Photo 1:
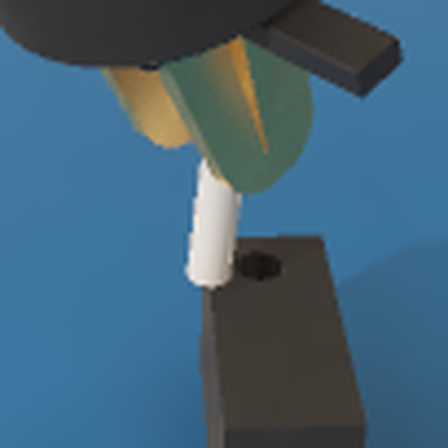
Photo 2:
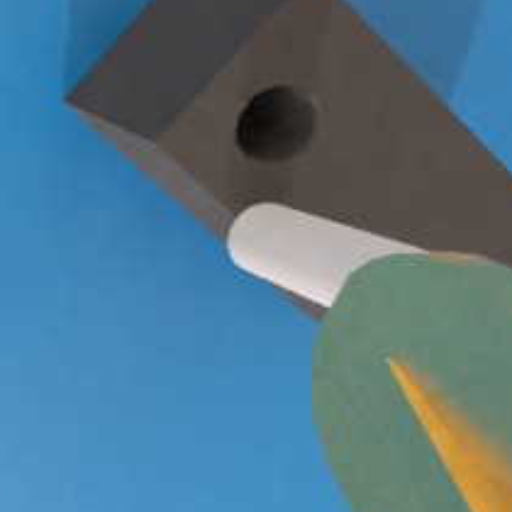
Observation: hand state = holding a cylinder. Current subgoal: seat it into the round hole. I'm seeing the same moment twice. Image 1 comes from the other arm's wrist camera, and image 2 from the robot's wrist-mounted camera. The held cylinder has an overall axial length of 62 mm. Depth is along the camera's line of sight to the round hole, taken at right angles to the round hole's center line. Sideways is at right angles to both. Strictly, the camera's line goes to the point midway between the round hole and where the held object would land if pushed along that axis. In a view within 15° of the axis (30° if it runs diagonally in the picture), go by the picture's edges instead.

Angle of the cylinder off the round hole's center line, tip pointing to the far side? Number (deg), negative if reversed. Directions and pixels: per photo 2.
-0.7
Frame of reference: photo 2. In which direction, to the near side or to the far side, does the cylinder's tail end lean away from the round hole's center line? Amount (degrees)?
0.7 degrees to the far side
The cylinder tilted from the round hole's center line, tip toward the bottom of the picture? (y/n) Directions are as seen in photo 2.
yes
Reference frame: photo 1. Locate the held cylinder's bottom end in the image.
(208, 274)
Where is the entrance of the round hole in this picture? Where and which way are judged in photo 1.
(259, 265)
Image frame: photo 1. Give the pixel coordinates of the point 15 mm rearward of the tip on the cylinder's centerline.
(217, 210)
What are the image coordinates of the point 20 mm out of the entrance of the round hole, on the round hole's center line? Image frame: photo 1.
(263, 182)
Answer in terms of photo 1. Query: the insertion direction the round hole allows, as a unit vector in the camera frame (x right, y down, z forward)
[-0.04, 0.87, 0.49]
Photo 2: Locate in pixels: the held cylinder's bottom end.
(261, 237)
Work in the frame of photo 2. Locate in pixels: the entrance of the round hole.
(277, 126)
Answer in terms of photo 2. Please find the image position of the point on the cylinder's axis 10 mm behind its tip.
(316, 258)
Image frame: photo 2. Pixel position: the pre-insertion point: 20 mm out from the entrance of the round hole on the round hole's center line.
(394, 162)
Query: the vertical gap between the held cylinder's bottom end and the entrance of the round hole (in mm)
3.1
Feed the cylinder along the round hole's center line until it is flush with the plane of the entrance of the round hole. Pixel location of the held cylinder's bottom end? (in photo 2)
(248, 230)
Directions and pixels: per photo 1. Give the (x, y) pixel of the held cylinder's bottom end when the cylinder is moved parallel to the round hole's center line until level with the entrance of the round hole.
(208, 286)
